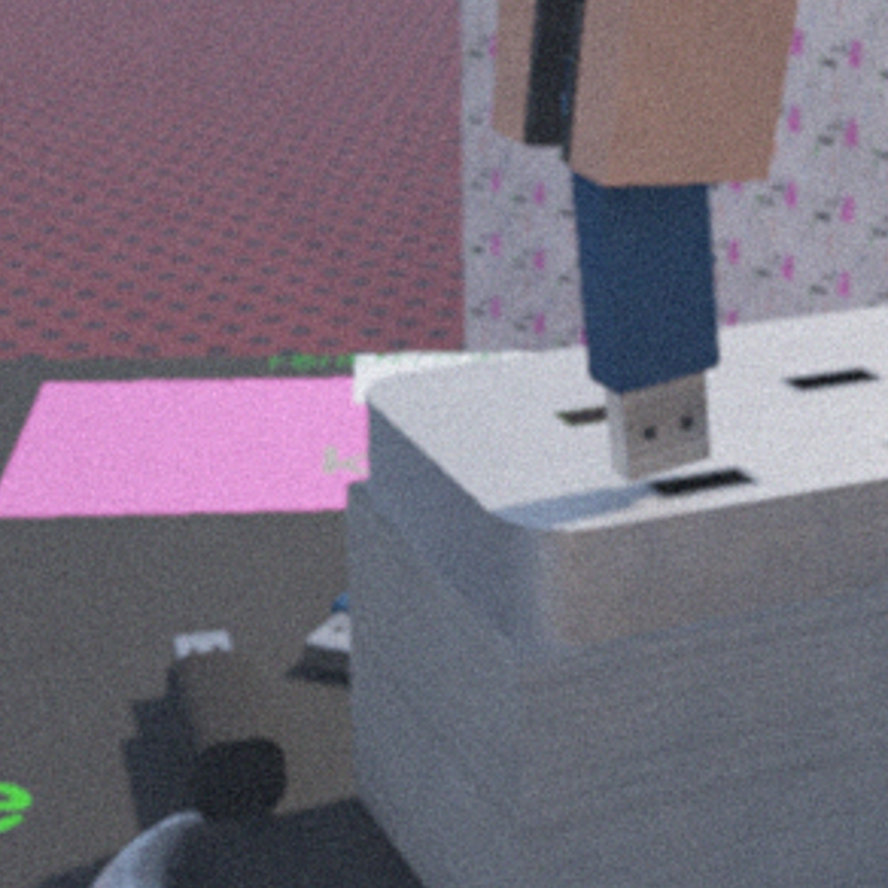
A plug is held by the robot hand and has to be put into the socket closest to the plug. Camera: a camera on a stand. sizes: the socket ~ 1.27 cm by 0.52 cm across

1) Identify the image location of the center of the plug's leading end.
(662, 465)
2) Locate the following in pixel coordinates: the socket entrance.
(700, 482)
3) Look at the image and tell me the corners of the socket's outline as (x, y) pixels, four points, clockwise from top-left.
(645, 483), (736, 468), (756, 482), (664, 498)
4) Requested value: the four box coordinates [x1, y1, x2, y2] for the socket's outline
[645, 468, 756, 498]
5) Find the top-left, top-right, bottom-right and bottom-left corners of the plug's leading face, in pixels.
(610, 472), (693, 447), (713, 458), (629, 483)
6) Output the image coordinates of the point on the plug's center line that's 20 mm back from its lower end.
(650, 311)
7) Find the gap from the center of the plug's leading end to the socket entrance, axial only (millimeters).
3
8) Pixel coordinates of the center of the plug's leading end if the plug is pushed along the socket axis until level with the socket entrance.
(661, 485)
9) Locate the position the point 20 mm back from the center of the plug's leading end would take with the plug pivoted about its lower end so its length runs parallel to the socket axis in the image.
(665, 309)
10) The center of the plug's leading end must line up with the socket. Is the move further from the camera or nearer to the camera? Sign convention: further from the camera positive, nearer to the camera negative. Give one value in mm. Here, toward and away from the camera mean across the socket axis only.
1
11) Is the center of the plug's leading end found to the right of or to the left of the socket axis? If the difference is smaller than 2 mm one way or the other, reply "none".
left
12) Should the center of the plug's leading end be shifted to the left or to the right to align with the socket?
right
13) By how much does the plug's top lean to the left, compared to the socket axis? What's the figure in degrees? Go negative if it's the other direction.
5
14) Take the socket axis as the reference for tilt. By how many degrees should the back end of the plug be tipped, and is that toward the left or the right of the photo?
5°, toward the right.
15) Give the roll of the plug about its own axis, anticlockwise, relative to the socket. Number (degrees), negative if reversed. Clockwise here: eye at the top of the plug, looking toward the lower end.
5
